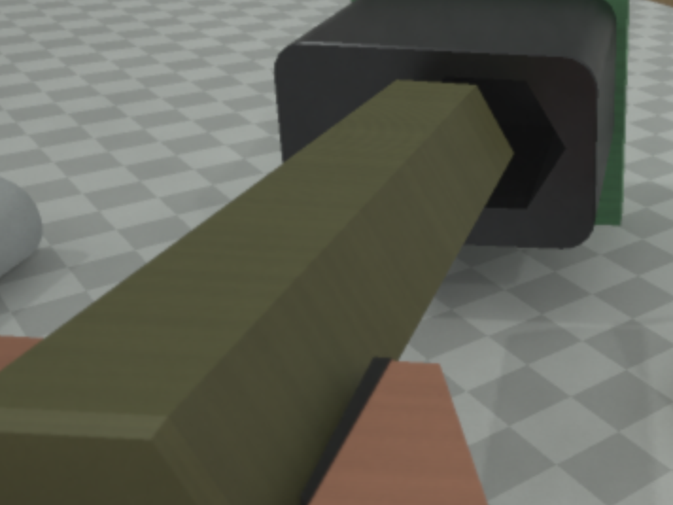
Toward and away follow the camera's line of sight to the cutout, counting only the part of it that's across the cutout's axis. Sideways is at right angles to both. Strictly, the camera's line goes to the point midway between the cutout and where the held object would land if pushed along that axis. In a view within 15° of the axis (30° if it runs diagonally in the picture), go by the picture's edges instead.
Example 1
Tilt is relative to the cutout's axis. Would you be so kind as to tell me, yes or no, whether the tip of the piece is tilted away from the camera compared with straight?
Yes
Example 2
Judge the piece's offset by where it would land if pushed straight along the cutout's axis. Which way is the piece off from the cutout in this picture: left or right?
left
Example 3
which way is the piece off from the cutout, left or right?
left
